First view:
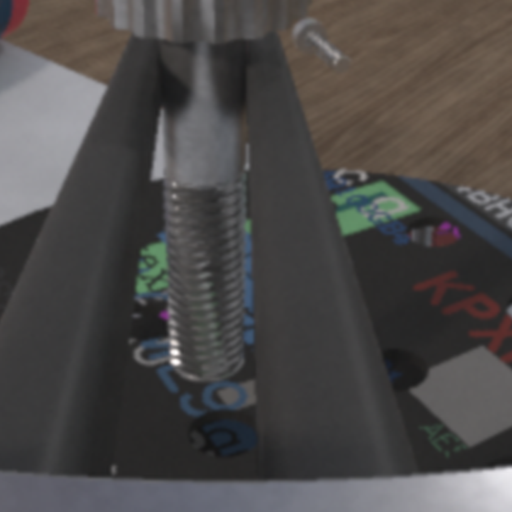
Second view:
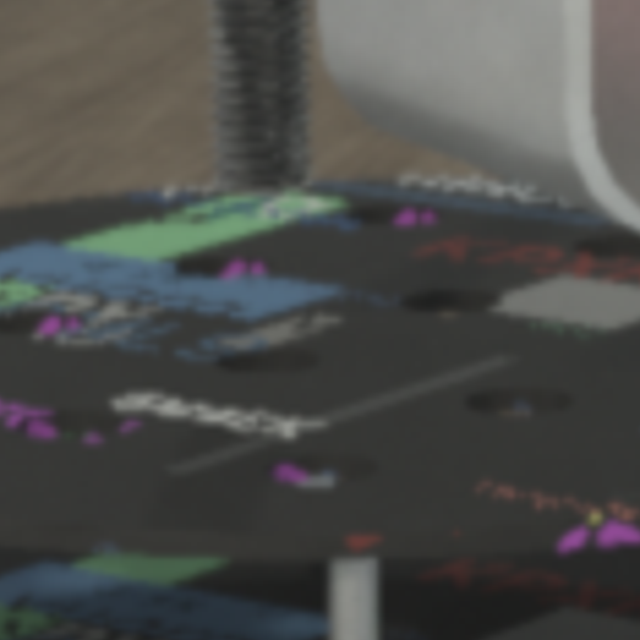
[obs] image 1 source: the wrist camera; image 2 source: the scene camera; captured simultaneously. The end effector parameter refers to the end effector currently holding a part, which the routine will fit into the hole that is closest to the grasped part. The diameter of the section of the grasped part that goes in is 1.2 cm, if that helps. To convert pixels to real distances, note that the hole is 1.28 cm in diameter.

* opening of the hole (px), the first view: (224, 432)
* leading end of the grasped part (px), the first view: (207, 360)
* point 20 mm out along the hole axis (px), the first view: (223, 349)
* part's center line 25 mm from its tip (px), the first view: (205, 233)
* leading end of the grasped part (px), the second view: (263, 187)
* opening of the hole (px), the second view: (268, 360)
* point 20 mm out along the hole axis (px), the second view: (264, 194)
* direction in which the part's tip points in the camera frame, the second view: [0.04, 0.96, 0.26]
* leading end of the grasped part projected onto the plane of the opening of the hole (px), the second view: (267, 372)
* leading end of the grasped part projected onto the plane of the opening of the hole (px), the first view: (208, 453)

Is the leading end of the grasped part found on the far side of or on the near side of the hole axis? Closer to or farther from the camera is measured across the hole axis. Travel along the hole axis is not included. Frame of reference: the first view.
near side

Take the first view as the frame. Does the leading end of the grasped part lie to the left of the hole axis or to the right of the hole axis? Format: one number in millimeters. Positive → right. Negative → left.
-2.7

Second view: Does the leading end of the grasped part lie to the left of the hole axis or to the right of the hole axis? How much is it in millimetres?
0.1 mm left
